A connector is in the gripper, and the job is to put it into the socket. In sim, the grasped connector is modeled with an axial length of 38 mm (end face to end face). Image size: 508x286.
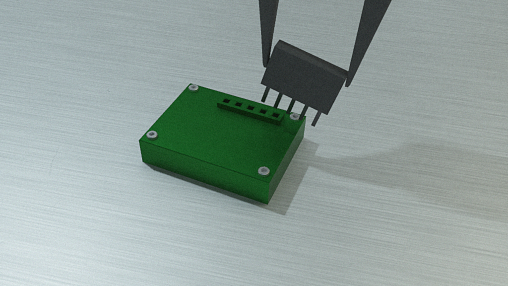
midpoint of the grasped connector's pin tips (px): [288, 113]
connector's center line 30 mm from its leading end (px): [306, 71]
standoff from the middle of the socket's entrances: 4.4 mm
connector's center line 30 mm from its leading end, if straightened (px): [292, 69]
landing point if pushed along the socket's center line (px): [287, 118]

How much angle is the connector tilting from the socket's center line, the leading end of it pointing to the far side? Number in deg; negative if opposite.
-1

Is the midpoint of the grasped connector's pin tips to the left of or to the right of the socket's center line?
right

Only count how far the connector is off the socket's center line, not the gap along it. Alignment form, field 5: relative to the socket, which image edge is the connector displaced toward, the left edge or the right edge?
Right edge

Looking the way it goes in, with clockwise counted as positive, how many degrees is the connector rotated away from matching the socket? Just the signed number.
-3

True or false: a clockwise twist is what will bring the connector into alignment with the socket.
True

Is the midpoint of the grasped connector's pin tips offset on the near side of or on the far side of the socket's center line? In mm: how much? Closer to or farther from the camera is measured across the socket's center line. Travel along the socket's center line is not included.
near side, 8.7 mm

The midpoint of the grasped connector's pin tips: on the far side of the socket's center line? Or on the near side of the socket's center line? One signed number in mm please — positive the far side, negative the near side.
-8.7
